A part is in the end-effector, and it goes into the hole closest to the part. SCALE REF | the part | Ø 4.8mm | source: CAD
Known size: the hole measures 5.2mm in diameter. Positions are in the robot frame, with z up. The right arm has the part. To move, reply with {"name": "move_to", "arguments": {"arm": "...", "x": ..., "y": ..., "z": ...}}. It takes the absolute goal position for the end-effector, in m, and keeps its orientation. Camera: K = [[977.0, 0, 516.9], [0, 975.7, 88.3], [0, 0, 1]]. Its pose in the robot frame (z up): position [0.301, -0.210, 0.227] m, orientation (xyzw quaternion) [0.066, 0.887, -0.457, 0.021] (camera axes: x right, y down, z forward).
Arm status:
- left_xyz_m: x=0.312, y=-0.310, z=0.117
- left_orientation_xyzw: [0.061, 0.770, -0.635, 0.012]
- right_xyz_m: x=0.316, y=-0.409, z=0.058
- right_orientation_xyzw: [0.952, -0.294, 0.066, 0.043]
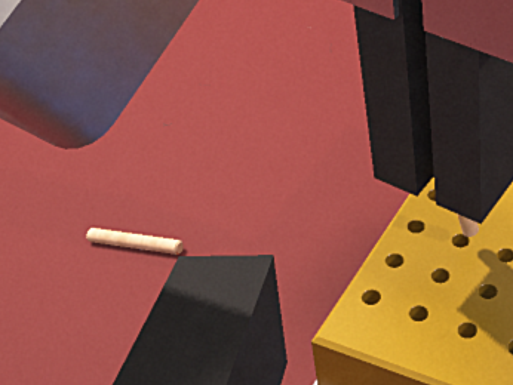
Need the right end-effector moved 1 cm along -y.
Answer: {"name": "move_to", "arguments": {"arm": "right", "x": 0.316, "y": -0.419, "z": 0.058}}
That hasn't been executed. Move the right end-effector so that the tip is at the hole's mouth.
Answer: {"name": "move_to", "arguments": {"arm": "right", "x": 0.319, "y": -0.411, "z": 0.053}}
